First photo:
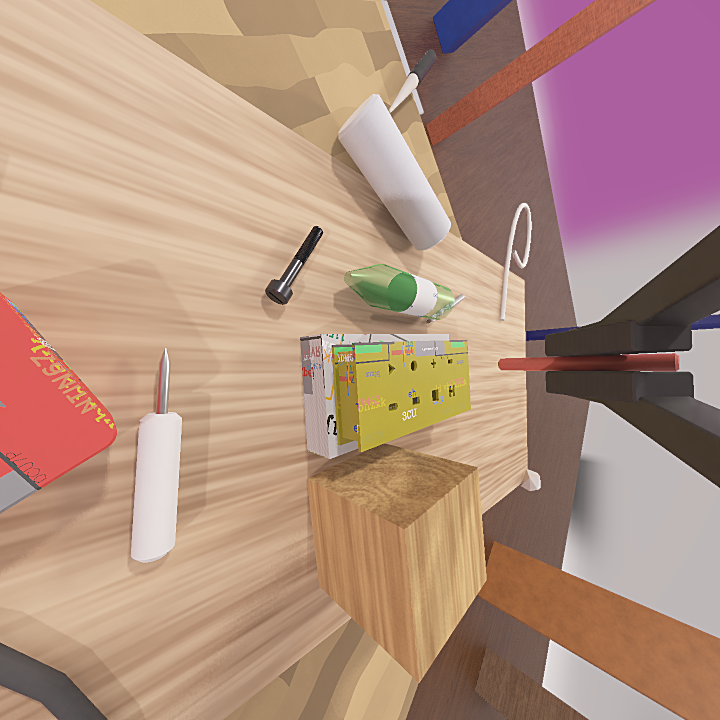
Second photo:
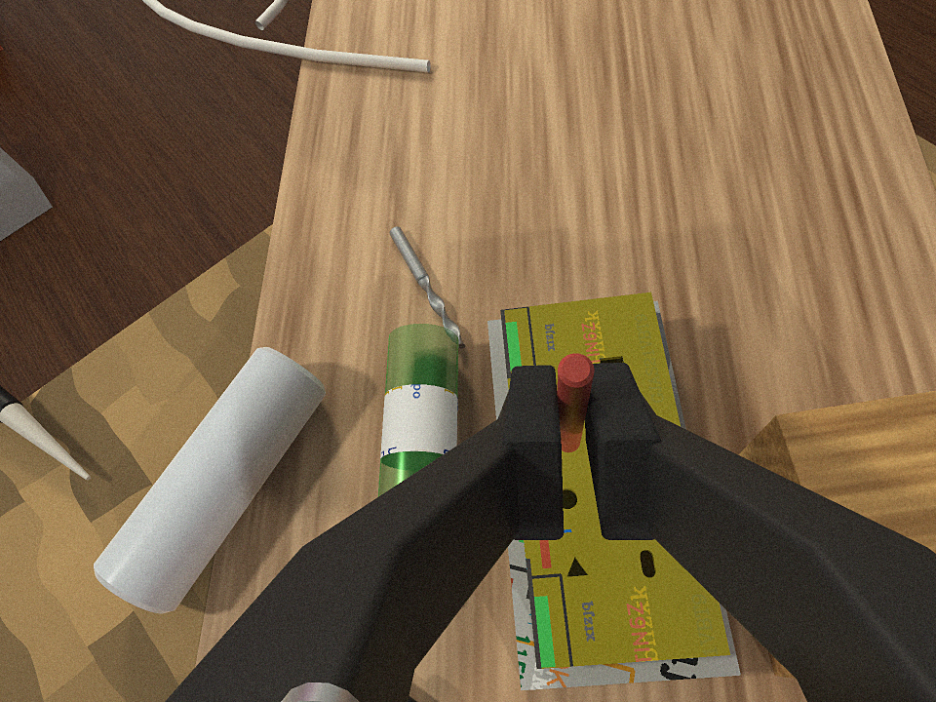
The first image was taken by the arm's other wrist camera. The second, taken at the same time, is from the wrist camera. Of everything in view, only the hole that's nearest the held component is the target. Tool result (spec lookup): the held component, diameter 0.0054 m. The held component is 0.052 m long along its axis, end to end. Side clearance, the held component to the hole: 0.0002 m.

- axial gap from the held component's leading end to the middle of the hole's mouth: 42.9 mm
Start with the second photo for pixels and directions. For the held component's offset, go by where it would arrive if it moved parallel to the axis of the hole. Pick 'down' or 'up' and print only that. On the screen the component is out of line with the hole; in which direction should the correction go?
down
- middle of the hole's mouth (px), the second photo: (567, 498)
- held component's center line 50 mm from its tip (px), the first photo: (669, 362)
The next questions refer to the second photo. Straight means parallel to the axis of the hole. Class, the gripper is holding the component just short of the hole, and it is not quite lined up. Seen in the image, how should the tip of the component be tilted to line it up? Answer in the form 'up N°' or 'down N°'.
down 5°
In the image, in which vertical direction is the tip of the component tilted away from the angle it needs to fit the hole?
Up
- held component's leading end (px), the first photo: (500, 364)
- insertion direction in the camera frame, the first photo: [-0.68, 0.02, 0.73]
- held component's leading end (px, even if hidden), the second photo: (568, 441)
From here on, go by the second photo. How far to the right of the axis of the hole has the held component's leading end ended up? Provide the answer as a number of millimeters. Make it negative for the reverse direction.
-0.3
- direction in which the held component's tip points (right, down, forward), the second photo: [0.12, 0.34, 0.93]
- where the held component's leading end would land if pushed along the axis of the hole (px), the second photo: (565, 485)
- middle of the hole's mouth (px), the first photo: (414, 365)
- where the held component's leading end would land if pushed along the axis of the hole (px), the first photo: (418, 365)
